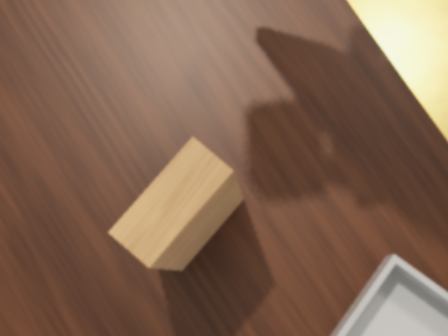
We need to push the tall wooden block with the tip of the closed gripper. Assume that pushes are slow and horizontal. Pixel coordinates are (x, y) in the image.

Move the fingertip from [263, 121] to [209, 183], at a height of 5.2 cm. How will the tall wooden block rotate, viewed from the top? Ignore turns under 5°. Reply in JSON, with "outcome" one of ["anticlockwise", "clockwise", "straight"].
{"outcome": "straight"}
